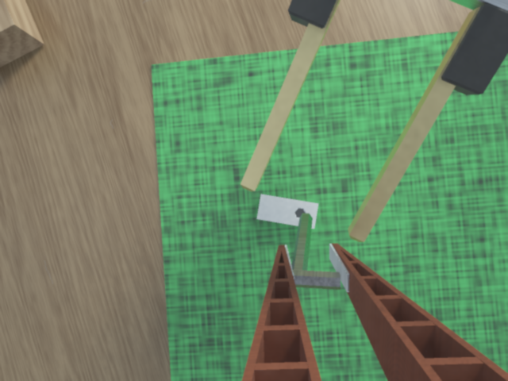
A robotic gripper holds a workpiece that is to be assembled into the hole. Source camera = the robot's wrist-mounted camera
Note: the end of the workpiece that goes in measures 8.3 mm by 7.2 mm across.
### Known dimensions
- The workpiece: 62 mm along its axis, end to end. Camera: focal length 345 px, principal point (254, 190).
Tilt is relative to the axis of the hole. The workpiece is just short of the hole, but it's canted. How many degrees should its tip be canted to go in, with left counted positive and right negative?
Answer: +8°
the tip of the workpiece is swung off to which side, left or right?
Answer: right
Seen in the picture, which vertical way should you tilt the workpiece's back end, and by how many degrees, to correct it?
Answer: Up, 28°
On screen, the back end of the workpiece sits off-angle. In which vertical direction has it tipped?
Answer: Down
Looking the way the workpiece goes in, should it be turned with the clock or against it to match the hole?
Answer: With it
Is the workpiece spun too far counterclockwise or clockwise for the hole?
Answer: Counterclockwise
